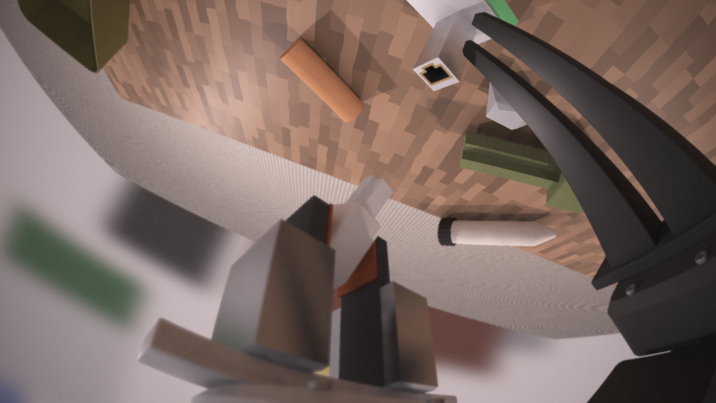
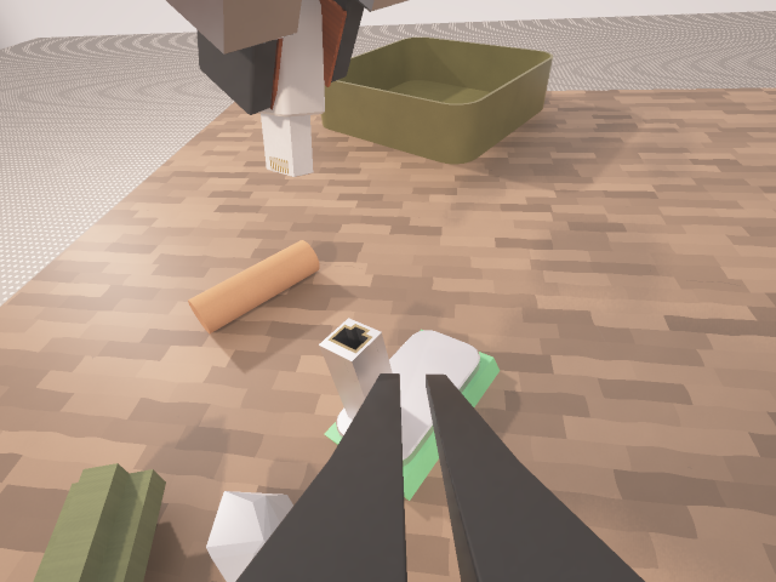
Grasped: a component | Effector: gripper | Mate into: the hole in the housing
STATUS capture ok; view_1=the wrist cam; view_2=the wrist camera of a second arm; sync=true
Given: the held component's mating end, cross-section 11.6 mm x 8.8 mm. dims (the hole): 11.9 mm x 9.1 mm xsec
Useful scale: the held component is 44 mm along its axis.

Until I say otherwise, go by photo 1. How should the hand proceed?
Swing the component's back end 9° right and 12° away from the camera, pivoting on its tip. Move the component 2.8 mm right and 2.4 mm toward the camera. Then guide it straight in.
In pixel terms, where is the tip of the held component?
[378, 186]
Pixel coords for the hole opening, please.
[435, 75]
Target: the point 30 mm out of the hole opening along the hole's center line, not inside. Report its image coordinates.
[415, 123]
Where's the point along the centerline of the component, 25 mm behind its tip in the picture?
[341, 237]
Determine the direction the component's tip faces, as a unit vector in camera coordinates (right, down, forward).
[0.53, -0.70, 0.47]
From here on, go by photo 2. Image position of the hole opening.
[350, 338]
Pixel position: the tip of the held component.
[289, 171]
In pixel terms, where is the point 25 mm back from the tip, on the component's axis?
[281, 67]
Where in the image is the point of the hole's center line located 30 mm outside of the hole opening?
[326, 269]
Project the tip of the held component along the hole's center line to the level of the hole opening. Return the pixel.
[345, 333]
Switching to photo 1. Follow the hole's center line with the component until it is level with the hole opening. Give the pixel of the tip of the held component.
[428, 75]
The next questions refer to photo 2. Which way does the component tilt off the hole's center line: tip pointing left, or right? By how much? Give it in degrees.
left, 14°
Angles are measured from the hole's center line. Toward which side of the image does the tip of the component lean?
Left
